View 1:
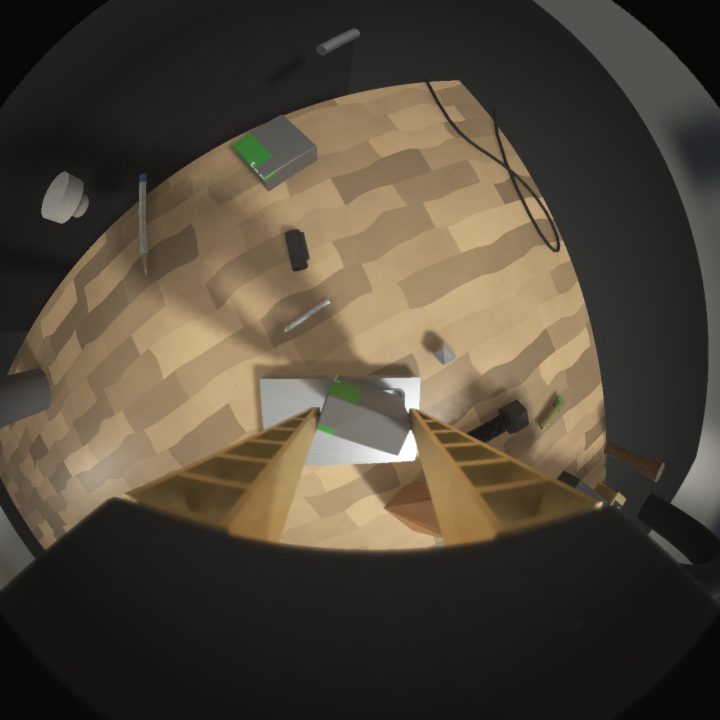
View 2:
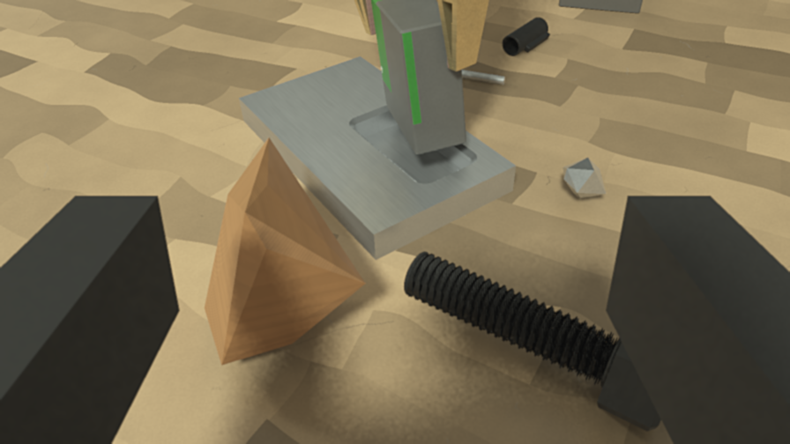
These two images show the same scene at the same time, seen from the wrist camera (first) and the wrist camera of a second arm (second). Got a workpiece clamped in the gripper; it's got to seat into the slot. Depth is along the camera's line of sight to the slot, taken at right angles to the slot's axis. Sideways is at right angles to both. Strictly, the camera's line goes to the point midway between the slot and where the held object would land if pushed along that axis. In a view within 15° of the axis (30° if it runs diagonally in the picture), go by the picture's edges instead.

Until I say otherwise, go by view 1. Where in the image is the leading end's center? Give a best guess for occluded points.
(364,399)
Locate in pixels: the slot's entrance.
(366,409)
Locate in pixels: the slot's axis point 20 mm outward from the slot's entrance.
(370,418)
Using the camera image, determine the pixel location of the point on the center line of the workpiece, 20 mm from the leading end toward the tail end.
(364,408)
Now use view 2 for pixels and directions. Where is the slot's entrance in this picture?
(410,139)
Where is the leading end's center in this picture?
(424,123)
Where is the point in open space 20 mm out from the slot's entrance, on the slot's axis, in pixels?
(410,97)
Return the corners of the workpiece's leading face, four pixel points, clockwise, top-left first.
(388,106), (430,97), (465,143), (417,154)
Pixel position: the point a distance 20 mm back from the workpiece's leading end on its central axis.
(419,79)
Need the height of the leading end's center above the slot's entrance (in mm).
3.4
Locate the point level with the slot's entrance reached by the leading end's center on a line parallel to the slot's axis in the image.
(424,130)
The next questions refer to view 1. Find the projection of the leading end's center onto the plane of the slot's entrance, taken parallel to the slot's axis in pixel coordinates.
(363,398)
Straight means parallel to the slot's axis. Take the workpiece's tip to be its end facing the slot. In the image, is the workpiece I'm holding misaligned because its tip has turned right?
Yes
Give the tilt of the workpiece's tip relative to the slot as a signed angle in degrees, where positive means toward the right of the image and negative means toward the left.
+8°
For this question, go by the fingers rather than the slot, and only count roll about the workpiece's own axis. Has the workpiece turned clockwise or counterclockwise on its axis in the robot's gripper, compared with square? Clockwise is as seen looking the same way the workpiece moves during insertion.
clockwise
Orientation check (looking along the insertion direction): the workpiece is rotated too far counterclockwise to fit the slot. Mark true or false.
False
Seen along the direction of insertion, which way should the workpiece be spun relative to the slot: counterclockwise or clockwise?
It should be spun counterclockwise.
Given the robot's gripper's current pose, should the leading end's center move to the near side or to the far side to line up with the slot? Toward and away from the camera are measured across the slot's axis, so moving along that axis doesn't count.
far side
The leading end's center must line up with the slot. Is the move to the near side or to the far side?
far side
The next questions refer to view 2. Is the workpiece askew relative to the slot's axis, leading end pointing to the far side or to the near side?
near side
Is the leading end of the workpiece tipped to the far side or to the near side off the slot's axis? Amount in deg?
5 degrees to the near side
